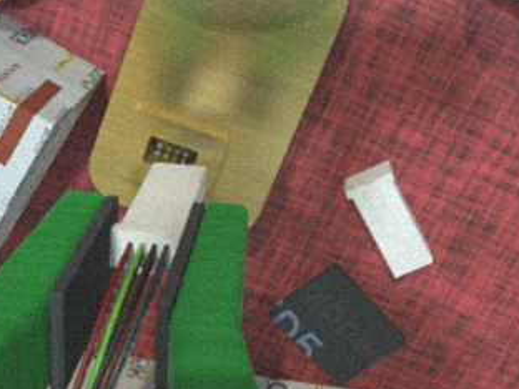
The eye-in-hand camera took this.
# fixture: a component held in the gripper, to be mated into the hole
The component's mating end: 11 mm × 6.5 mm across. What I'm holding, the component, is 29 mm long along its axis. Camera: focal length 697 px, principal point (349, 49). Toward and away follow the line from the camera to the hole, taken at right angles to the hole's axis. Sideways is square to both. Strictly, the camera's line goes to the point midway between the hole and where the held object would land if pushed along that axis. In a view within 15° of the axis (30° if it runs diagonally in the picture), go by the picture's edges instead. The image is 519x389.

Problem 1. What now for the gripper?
Tilt the component's tail end 3 degrees farther from the camera, pivoting on its tip. Twist it 16 degrees clockwise, as seen from its tail end. Move the component 0.0037 m left and 0.0019 m farther from the camera. Then guide it straight in.
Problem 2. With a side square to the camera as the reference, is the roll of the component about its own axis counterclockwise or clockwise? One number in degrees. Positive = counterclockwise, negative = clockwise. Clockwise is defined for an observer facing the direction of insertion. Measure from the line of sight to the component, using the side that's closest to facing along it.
18
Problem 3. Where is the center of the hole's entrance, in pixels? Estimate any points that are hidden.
(170, 156)
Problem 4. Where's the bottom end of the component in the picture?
(179, 178)
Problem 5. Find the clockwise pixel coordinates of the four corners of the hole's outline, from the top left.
(150, 135), (199, 152), (189, 178), (141, 161)
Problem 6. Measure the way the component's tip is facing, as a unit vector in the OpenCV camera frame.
[-0.05, -0.25, 0.97]
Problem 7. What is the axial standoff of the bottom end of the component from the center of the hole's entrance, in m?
0.0106 m
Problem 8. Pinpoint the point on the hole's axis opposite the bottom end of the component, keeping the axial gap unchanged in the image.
(159, 179)
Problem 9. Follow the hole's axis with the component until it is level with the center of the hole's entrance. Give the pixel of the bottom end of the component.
(188, 155)
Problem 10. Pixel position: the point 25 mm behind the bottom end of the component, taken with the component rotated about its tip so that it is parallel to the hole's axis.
(150, 246)
